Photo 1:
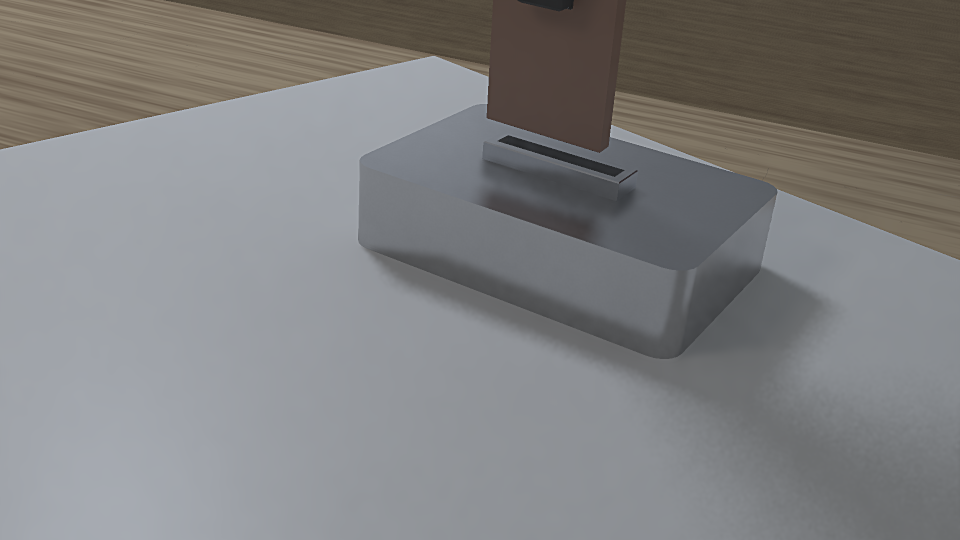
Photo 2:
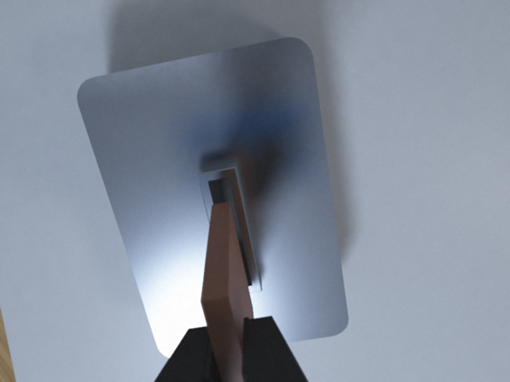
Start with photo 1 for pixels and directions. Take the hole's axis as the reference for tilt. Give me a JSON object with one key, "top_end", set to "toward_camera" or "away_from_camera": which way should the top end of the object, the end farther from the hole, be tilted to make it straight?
{"top_end": "away_from_camera"}
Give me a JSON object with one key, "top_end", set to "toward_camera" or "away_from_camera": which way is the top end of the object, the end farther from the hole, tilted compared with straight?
{"top_end": "toward_camera"}
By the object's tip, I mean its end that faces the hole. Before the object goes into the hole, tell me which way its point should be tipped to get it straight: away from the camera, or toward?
Toward
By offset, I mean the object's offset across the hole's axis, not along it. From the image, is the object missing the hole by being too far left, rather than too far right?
Yes
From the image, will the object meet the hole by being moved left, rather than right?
No
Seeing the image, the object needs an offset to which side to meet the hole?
The right
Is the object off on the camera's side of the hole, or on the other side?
the other side
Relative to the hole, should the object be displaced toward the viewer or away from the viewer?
Toward the viewer
